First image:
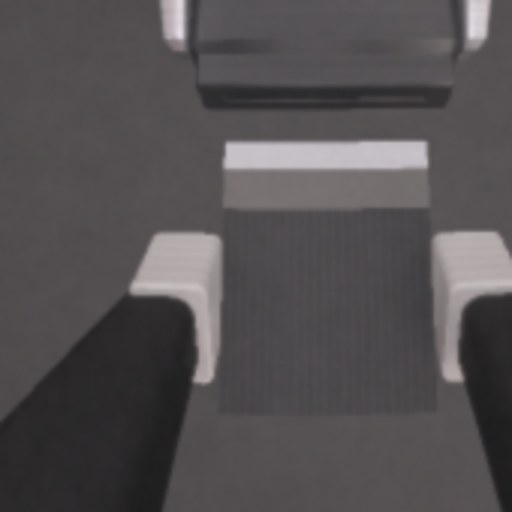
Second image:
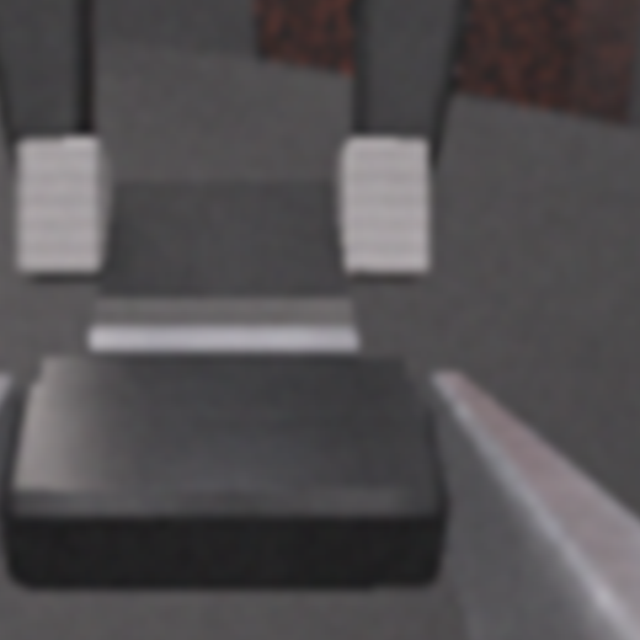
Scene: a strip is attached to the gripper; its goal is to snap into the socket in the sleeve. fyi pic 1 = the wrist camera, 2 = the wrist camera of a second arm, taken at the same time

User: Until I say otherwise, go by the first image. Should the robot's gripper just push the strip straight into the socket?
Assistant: Yes. It's lined up and straight, so slide it straight in.

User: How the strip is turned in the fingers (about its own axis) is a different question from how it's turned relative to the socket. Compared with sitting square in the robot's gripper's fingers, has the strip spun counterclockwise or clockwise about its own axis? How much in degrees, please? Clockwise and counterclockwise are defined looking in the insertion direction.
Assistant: 0°
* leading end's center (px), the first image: (326, 143)
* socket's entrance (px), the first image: (325, 98)
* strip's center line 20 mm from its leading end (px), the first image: (326, 278)
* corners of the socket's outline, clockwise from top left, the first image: (224, 95), (426, 95), (424, 99), (226, 100)
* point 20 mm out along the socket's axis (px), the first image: (326, 228)
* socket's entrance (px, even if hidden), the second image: (223, 394)
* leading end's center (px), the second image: (223, 353)
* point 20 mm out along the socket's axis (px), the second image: (223, 290)
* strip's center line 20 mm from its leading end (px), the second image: (223, 258)
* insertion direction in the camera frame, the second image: [0.01, 0.62, -0.78]
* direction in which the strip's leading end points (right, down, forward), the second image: [0.01, 0.62, -0.78]
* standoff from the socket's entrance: 7.2 mm
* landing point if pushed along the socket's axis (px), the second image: (223, 394)
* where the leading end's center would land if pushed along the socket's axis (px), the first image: (325, 98)
